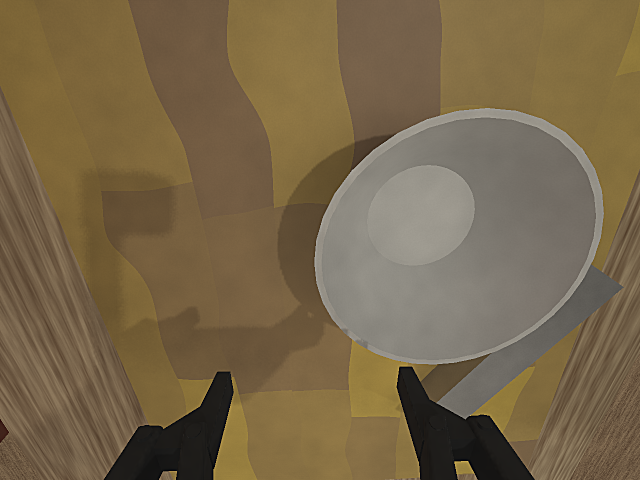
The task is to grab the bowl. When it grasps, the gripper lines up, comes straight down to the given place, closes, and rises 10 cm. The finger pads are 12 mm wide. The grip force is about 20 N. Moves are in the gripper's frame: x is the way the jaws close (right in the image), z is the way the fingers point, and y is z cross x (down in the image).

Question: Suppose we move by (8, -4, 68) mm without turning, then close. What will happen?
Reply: It swings in the fingers, since they grip too far from its center of mass.

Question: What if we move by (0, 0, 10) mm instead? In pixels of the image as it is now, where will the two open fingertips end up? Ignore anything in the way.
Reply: (237, 361) and (391, 357)

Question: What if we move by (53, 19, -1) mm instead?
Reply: (366, 413) and (521, 408)
